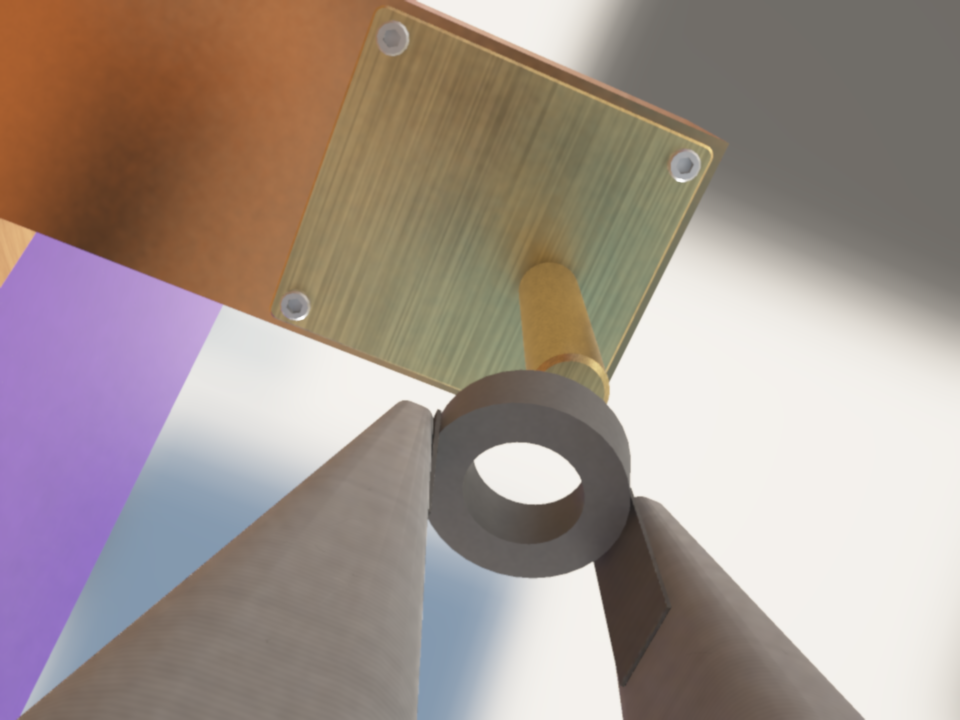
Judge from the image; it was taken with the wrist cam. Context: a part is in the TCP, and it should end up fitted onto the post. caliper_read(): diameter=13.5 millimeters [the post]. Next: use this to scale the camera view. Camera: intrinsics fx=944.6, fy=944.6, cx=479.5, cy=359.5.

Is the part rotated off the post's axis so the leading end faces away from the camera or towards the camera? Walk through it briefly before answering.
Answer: Leading end at [530, 456]
10 mm back along its center line: [521, 500]
If it were straight, that would be at [533, 492]
The difference has a component of 7.2 px away from the camera
At about 7.16 px/mm, that's 7.2 / 7.16 = 1.0 mm
Its back end leans asin(1.0 / 10) = 6° that way, so its leading end points towards the camera
So: Towards
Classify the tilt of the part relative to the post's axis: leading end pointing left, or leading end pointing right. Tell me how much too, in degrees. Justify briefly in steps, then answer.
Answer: Leading end at [530, 456]
10 mm back along its center line: [521, 500]
If it were straight, that would be at [533, 492]
The difference has a component of 12.5 px left
At about 8.05 px/mm, that's 12.5 / 8.05 = 1.6 mm
Its back end leans asin(1.6 / 10) = 9° that way, so its leading end points right
So: Right, 9°
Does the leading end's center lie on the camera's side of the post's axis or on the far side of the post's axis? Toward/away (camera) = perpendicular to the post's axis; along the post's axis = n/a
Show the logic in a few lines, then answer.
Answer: Leading end at [530, 456], post at [569, 393]
Gap along the axis ≈ 30.0 mm
Pushed straight on, it lands at [523, 375]
Its miss has a component of 24.7 px towards the camera
Scale that way ≈ 5.65 px/mm
Offset = 24.7 / 5.65 = 4.4 mm
So: Camera's side
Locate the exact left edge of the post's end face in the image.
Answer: [535, 398]
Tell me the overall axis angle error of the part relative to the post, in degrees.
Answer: 11°
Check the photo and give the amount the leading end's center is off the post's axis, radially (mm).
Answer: 8.3 mm
